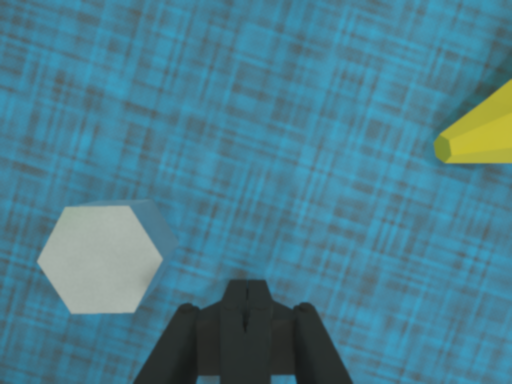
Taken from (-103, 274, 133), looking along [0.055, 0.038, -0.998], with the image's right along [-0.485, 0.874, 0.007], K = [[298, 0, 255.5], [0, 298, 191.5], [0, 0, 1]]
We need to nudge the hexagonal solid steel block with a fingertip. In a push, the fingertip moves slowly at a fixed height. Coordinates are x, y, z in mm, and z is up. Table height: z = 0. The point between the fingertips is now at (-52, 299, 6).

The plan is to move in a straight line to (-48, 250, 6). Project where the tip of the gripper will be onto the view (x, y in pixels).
(143, 256)

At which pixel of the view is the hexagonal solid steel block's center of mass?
(115, 251)

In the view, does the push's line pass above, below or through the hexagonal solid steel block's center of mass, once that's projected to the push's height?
Through it

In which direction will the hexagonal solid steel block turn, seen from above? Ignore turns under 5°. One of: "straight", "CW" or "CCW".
straight
